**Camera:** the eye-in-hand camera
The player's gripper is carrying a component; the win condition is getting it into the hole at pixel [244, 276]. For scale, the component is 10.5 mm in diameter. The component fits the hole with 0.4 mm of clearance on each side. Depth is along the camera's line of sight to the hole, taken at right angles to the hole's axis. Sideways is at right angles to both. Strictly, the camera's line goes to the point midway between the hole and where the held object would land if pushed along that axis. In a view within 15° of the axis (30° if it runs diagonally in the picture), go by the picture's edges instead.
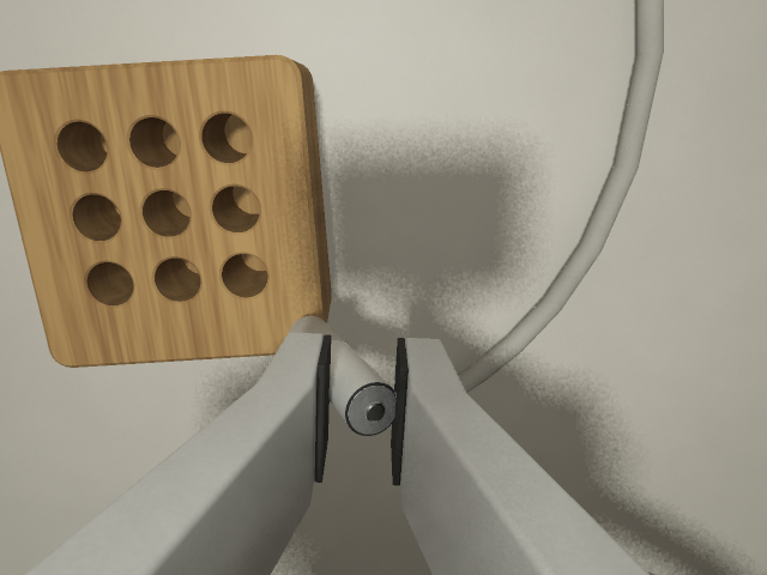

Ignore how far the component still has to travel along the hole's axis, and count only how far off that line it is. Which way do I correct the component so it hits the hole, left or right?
left
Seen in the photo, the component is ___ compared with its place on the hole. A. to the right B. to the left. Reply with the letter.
A
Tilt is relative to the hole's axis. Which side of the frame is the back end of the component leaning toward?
Right
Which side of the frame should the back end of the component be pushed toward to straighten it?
Left
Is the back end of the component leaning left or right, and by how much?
Right, 17°
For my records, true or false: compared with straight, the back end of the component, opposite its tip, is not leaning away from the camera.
True
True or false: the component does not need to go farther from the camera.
True
